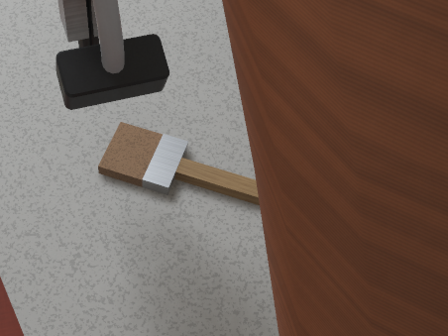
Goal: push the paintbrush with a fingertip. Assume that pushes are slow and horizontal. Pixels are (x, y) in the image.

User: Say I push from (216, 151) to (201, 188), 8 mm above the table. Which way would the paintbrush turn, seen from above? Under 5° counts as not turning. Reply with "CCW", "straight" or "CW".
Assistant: CW
